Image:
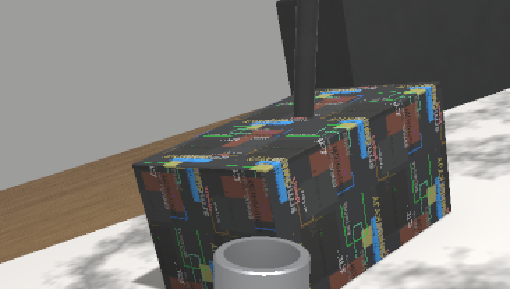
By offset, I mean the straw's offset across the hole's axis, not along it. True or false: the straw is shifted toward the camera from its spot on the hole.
False
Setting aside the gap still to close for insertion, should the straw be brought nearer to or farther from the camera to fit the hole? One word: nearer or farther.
nearer
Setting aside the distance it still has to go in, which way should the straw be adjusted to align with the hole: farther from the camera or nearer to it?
Nearer
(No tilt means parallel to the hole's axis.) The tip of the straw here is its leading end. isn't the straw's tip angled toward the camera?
yes
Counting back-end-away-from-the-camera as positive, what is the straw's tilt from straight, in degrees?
6.8 degrees
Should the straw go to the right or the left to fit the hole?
It should go to the left.
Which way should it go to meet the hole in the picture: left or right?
Left
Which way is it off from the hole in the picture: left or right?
Right
